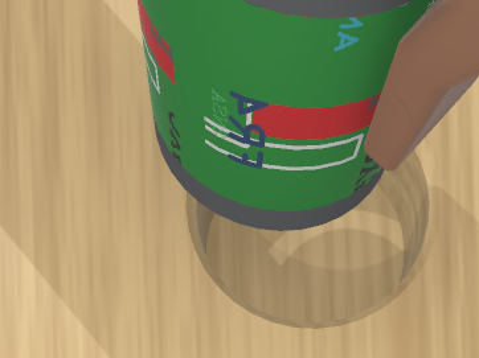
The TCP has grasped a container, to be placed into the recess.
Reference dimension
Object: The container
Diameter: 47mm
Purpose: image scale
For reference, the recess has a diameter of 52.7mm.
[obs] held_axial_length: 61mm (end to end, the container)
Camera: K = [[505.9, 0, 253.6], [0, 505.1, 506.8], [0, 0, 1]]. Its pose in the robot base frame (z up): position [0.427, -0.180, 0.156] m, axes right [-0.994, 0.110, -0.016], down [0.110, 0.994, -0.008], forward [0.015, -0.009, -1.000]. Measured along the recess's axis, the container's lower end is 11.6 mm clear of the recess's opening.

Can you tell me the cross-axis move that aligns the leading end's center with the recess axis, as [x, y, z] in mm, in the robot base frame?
[-8.1, 8.3, 0.0]
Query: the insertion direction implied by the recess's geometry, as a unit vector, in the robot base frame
[0.00, 0.00, -1.00]
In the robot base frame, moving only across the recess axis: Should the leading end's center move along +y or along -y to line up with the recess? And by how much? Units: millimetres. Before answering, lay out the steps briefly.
Move right ≈ 9.6 mm, along [-0.98, 0.20, 0.00]
Move to the far side ≈ -6.5 mm, along [-0.20, -0.98, 0.00]
y: 9.6 × 0.2 + -6.5 × -0.98 = 8.3 mm
Answer: +y, 8.3 mm
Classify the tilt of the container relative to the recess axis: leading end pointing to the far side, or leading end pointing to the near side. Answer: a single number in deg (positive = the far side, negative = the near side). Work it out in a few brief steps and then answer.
If it were straight, the container would be seen about 37° from end-on
It's seen about 45° from end-on
Its rear end leans 45 - 37 = 8° to the far side, so its leading end points to the near side
Answer: -8
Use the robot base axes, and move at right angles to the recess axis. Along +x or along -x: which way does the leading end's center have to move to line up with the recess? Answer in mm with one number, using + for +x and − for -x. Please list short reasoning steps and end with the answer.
Move right ≈ 9.6 mm, along [-0.98, 0.20, 0.00]
Move to the far side ≈ -6.5 mm, along [-0.20, -0.98, 0.00]
x: 9.6 × -0.98 + -6.5 × -0.2 = -8.1 mm
Answer: -8.1
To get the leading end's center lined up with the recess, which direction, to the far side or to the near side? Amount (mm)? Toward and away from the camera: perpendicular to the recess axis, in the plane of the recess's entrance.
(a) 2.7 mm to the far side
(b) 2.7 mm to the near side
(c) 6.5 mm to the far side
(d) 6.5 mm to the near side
d
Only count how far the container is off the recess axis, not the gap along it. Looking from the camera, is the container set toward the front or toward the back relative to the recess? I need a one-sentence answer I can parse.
It is set toward the back.
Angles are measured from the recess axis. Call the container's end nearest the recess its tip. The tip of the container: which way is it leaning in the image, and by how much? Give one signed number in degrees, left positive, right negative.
4°
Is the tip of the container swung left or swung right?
It's swung left.
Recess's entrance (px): [313, 201]
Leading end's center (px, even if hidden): [274, 129]
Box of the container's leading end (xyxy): [166, 37, 379, 227]
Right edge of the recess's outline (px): [431, 211]
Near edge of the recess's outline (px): [302, 319]
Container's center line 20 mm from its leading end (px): [288, 21]
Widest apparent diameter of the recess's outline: 237 px
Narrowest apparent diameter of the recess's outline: 233 px
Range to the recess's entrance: 13.2 cm
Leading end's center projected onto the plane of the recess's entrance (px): [272, 169]
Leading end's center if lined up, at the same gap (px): [319, 166]
